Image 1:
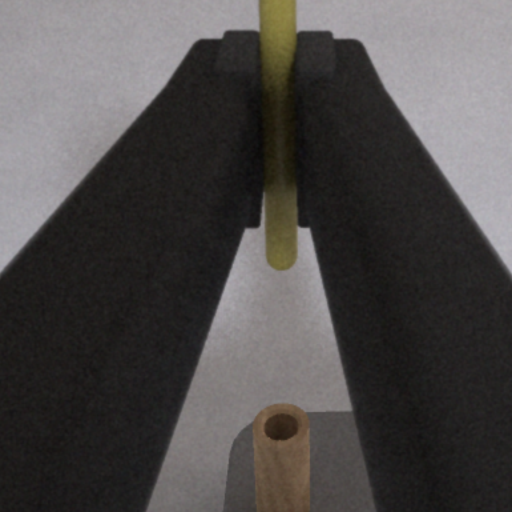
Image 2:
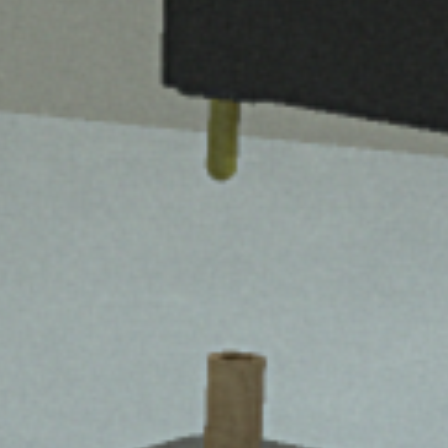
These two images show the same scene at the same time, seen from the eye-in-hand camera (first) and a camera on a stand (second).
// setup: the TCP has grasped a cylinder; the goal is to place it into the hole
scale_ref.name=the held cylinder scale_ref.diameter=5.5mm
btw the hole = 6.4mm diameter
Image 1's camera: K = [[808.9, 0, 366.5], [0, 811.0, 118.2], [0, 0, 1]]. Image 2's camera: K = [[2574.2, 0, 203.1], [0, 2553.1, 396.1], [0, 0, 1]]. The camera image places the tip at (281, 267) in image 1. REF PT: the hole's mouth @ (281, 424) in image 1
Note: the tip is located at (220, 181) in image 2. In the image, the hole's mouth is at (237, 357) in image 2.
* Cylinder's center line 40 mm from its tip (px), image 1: (278, 49)
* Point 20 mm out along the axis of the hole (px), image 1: (278, 338)
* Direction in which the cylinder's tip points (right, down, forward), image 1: [-0.03, 0.90, 0.44]
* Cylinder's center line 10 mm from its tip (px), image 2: (223, 124)
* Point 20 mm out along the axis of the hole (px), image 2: (242, 246)
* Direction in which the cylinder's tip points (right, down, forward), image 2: [-0.05, 0.98, 0.21]
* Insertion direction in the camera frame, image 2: [-0.05, 0.98, 0.22]
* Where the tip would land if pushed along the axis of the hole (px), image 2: (212, 351)
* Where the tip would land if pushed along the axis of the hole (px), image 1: (284, 401)
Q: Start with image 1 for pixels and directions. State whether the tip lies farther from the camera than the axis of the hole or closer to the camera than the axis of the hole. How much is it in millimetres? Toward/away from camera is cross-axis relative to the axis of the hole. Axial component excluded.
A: Farther, 6 mm
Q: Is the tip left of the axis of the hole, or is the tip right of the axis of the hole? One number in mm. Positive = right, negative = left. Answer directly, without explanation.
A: 1
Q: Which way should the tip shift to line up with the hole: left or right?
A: Left
